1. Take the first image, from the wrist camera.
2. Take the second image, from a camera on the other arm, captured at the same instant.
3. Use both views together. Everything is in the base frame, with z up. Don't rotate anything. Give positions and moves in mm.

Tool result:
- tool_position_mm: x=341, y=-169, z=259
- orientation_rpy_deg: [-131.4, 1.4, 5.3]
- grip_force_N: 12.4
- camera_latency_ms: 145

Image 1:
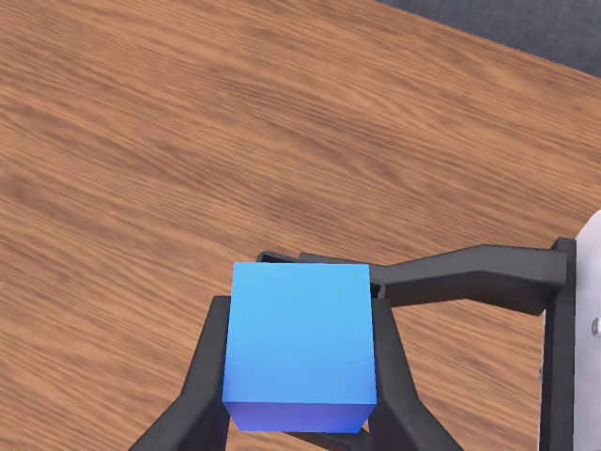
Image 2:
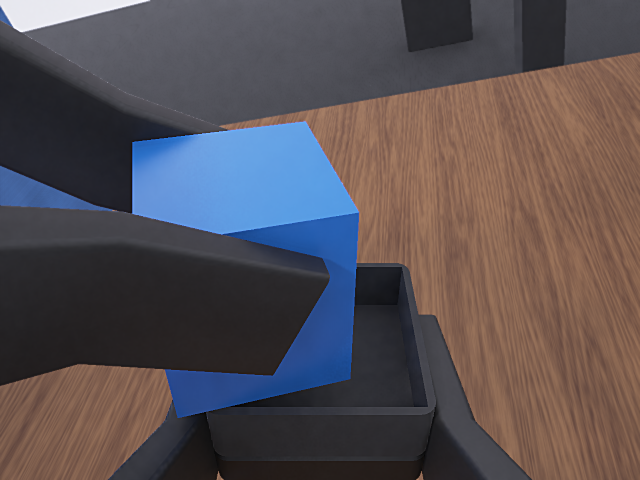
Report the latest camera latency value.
145 ms
